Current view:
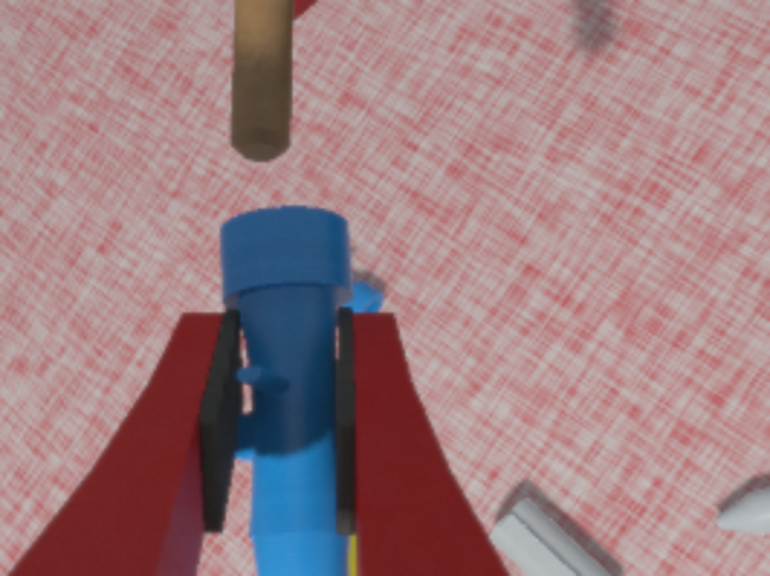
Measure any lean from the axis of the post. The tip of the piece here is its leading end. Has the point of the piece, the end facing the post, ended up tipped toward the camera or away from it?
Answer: Toward the camera
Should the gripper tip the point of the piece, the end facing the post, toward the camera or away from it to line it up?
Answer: Away from it
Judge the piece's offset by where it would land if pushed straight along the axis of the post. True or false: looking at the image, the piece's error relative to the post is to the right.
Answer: True
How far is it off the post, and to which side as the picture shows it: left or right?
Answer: 2.9 mm to the right
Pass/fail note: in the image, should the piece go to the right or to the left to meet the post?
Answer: To the left
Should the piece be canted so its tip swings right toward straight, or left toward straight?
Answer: Right
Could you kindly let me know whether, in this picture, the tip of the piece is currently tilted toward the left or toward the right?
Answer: The tip is tilted toward the left.
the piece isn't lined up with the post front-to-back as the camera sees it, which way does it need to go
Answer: forward, toward the camera
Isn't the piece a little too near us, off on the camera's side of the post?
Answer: No
